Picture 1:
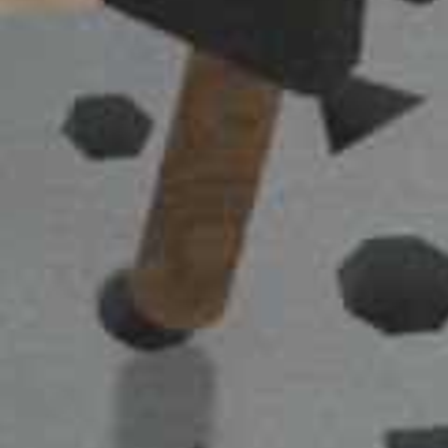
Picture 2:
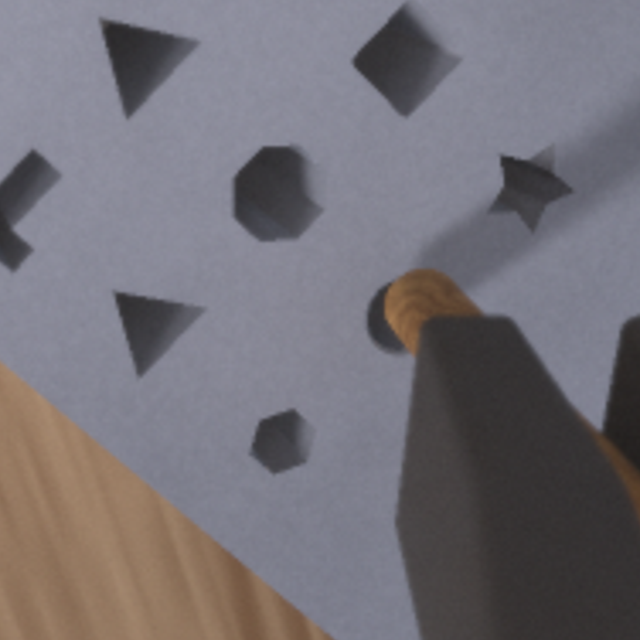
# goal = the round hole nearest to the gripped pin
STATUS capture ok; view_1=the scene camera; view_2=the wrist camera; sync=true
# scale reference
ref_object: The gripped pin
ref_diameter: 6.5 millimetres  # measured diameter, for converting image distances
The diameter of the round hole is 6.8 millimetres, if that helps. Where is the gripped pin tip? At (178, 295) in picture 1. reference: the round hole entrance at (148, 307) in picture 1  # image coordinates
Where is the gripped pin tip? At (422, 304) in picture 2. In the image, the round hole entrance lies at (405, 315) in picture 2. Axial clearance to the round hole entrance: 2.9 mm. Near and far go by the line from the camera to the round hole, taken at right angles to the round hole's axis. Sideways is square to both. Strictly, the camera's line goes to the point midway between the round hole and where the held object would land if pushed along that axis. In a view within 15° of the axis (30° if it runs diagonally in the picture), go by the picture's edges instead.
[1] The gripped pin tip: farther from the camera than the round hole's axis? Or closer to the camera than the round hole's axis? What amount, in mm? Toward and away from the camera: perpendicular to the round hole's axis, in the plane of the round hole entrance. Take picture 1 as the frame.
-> 1.1 mm closer

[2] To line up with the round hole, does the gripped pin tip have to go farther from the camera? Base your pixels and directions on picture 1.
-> yes

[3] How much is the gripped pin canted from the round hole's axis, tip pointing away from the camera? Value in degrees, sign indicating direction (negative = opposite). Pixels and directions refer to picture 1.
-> -8.5

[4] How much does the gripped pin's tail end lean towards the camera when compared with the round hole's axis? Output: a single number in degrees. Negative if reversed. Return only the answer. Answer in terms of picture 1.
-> -8.5

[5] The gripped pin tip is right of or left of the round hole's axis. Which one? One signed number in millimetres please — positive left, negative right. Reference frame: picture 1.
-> -1.8

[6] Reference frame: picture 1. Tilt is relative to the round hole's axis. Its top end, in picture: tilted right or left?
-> right

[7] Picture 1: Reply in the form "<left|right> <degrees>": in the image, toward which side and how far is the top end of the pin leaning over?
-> right 5.6
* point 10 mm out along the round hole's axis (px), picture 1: (160, 211)
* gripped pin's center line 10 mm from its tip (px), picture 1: (207, 184)
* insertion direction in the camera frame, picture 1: [-0.01, 0.67, 0.74]
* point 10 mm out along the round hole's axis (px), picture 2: (460, 358)
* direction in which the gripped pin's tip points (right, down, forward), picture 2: [0.00, -0.24, 0.97]
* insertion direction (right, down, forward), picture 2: [-0.18, -0.25, 0.95]
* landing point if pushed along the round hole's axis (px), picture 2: (407, 293)
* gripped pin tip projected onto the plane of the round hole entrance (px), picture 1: (174, 323)
